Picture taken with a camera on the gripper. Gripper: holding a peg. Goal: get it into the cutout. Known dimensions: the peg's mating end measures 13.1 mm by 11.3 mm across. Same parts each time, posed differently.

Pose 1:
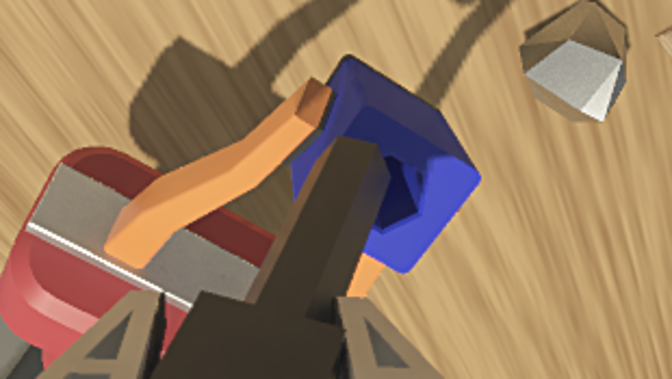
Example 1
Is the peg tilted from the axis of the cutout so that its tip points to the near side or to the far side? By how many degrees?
Near side, 4°

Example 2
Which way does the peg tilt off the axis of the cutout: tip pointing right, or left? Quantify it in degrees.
Right, 20°

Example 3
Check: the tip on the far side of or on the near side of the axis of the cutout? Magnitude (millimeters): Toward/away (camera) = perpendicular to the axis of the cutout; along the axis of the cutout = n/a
Near side, 9.4 mm

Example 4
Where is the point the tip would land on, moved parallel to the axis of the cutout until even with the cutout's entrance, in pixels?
(349,154)

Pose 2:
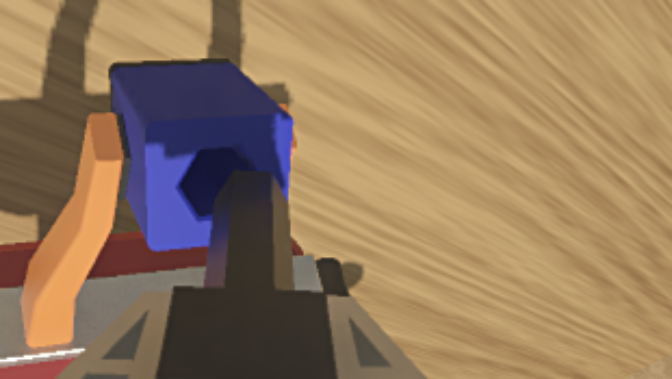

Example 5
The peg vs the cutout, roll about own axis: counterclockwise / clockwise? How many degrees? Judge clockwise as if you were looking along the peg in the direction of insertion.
0°

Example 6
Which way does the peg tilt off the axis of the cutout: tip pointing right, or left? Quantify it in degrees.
Right, 18°

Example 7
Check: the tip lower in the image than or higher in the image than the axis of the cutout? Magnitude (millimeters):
Lower, 3.2 mm

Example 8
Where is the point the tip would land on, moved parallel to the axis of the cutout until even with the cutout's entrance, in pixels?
(247,196)

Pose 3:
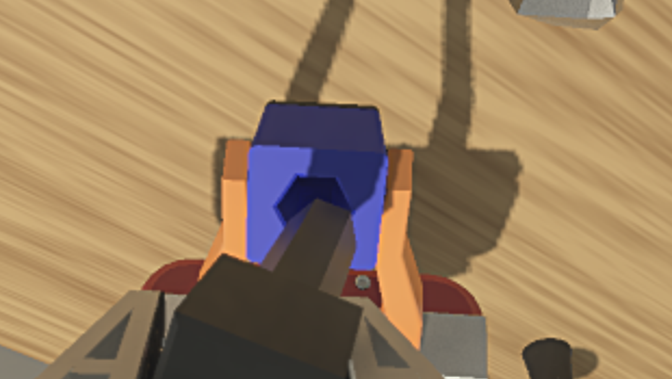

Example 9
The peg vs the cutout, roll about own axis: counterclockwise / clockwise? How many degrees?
Clockwise, 16°

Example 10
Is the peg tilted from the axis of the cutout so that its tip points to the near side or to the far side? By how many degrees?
Far side, 5°

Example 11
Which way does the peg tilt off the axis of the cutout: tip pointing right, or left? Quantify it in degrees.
Right, 7°

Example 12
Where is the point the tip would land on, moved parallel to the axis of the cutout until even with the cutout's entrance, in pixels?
(324,209)

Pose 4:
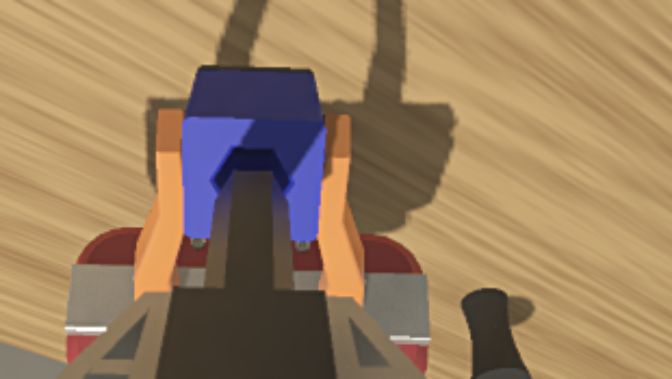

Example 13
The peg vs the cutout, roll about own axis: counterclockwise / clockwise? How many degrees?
0°

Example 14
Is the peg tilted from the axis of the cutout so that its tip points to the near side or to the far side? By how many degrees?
0°

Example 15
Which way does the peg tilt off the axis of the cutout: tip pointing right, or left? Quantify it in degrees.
0°

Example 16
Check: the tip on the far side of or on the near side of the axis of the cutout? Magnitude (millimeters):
0.0 mm

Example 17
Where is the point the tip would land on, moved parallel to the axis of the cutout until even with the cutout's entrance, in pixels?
(252,181)

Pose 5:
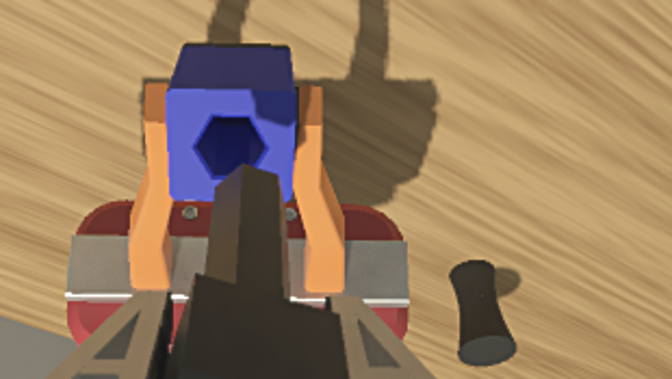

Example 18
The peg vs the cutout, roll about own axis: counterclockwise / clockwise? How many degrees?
Clockwise, 17°

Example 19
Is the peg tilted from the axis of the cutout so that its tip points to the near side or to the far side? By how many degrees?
0°

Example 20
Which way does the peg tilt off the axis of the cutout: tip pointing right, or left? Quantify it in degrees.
0°

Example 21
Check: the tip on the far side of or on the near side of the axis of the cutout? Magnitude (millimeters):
Near side, 1.0 mm

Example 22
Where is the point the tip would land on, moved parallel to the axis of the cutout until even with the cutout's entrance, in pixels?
(252,144)

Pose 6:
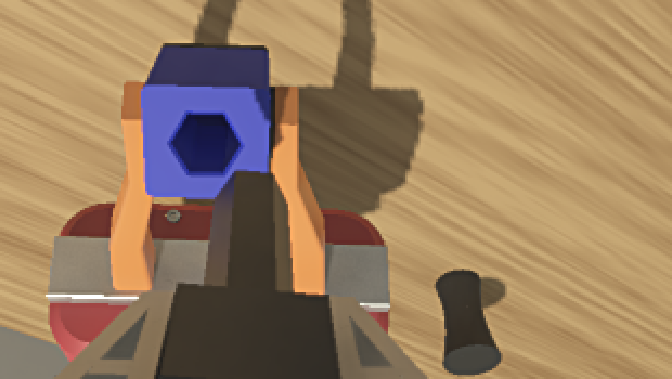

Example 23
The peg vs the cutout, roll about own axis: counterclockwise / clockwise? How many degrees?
Clockwise, 3°

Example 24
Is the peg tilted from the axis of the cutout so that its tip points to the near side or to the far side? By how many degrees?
0°

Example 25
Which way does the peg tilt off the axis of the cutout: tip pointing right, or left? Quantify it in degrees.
0°

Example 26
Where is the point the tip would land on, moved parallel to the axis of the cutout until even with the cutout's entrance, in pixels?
(253,146)
